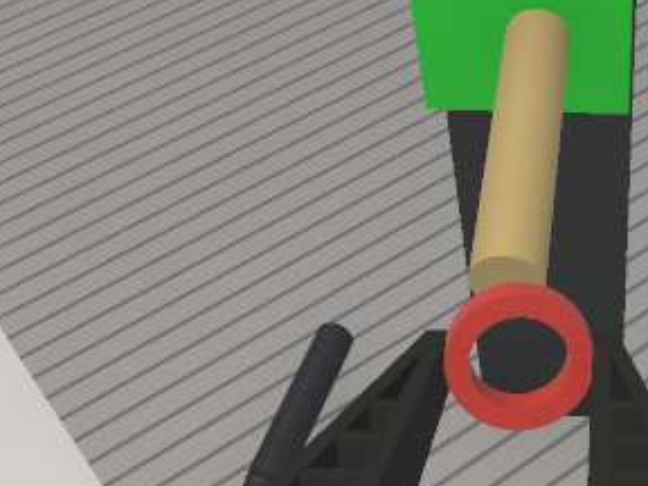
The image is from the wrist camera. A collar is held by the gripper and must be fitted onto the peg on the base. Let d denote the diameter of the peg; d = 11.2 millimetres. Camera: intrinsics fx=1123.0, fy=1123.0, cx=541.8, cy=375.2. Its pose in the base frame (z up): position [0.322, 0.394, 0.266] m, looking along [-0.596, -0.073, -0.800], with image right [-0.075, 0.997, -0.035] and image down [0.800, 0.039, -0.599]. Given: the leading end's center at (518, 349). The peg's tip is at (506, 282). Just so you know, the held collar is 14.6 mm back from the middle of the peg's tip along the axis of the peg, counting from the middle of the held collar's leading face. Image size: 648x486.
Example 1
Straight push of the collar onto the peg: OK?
No. Swing the collar's back end 5 degrees left and 28 degrees away from the camera, pivoting on its leading end. Shift the collar 2.7 mm left and 3.5 mm away from the camera. Then push it straight on.
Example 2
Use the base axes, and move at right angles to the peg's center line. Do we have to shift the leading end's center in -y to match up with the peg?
Yes
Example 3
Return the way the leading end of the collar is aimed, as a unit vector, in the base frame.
[-0.88, -0.15, -0.46]
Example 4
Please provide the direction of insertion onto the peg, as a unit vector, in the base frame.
[-1.00, 0.00, 0.00]
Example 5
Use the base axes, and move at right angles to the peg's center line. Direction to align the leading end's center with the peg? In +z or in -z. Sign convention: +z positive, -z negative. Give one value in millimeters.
-3.2
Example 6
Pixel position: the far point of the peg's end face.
(504, 307)
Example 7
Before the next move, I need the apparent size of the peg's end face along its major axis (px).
78 px
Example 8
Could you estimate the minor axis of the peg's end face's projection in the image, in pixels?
51 px
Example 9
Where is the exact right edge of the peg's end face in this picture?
(545, 287)
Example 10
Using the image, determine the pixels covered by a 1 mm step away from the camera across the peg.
4.6
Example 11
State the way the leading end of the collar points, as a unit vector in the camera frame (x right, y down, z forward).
[-0.06, -0.43, 0.90]
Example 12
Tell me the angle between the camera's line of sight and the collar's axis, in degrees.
24 degrees
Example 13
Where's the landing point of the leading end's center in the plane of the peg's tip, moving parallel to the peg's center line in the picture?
(527, 268)
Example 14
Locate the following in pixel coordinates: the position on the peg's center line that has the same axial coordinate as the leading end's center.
(496, 363)
